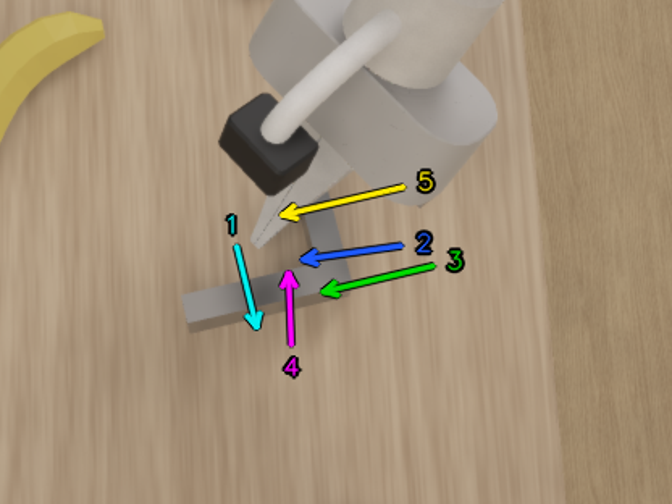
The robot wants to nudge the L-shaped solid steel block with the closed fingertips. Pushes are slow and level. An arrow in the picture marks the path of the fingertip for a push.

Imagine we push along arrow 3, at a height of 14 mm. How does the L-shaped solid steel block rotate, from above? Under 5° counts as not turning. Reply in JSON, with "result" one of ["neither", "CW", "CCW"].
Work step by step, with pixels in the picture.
The push goes from (432, 266) to (323, 291).
In the picture, it goes mostly left.
The center of mass is at (286, 261).
The push's line passes below the center of mass.
Pushing left, below the center of mass, turns it clockwise.
Answer: {"result": "CW"}
